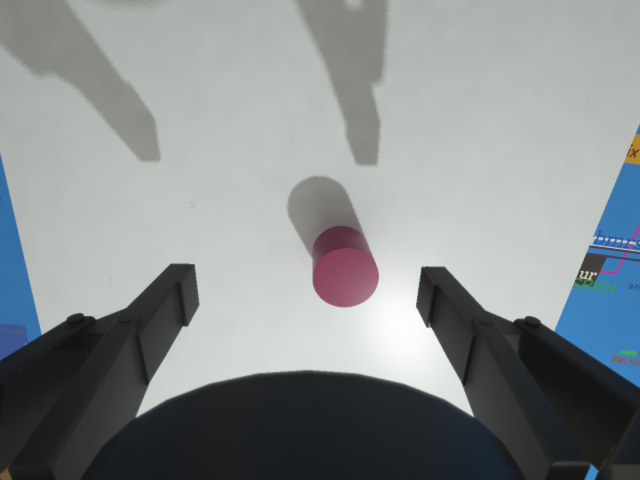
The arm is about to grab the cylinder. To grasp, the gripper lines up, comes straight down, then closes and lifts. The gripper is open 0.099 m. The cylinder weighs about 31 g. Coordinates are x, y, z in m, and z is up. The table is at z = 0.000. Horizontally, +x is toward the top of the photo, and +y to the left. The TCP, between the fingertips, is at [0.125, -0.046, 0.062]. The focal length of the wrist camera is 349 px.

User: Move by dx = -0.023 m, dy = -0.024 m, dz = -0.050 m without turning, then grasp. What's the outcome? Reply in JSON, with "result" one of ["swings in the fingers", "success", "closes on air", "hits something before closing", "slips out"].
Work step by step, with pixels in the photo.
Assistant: Open fingertips: [267, 278] and [430, 279]
Their height above the table: 0.012 m
Way in: clear.
The fingers overlap it by 0.023 m from their tips.
Width at the pads: 0.035 m
Once gripped, the pads press on it about 10° from head-on.
Weight: about 31 g
Center of mass: [343, 264], 0.011 m horizontally from the middle of where it's gripped
The pads can hold that.
Answer: {"result": "success"}

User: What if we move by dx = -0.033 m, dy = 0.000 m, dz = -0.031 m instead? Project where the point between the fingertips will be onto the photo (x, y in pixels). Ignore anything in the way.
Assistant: [309, 310]

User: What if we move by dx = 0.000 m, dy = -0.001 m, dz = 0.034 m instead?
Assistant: [311, 331]
